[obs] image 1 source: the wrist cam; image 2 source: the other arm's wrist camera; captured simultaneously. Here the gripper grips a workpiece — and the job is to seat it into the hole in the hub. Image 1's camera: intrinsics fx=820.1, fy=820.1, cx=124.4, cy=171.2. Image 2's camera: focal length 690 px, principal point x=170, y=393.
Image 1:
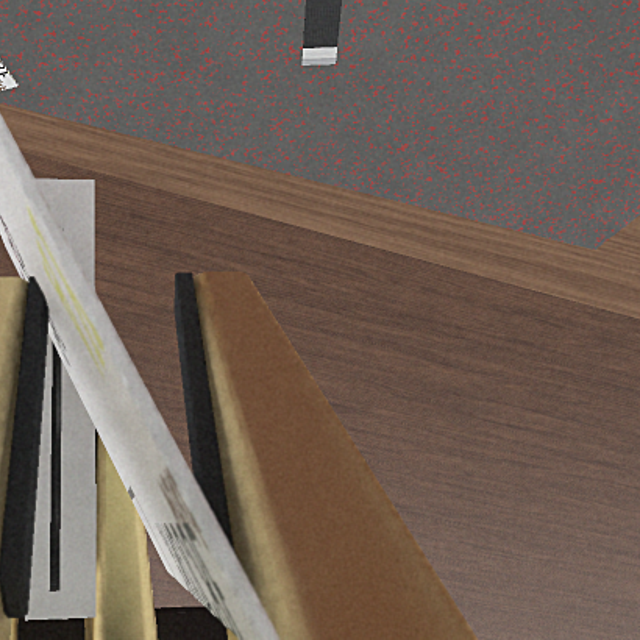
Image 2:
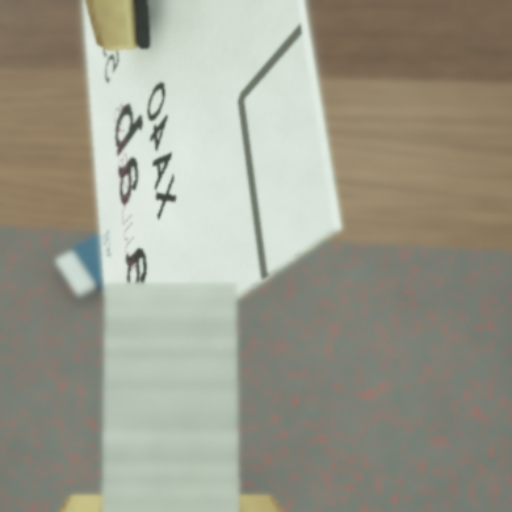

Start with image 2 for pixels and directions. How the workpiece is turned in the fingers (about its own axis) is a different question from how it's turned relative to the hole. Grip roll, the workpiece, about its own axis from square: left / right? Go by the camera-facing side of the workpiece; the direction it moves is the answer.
right

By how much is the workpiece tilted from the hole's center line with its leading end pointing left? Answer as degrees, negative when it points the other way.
-5

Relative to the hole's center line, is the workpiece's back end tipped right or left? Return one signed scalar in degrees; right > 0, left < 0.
-5

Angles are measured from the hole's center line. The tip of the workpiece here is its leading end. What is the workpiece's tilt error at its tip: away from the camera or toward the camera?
The tip is off by 6° toward the camera.

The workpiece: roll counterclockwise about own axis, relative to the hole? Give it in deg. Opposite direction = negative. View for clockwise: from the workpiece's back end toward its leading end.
27

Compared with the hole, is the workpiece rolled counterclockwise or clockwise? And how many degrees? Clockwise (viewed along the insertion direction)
27 degrees counterclockwise
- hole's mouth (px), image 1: x=56, y=397
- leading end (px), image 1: x=83, y=396
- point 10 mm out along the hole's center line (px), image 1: x=58, y=395
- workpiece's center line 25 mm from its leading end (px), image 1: x=75, y=367
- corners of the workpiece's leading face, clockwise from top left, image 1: x=9, y=255, x=14, y=253, x=167, y=558, x=162, y=561
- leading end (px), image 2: x=195, y=327
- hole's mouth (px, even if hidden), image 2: x=163, y=355
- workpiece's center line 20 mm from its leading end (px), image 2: x=180, y=183
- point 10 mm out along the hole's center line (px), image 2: x=163, y=277
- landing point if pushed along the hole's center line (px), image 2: x=195, y=355
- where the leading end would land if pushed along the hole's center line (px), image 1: x=82, y=397
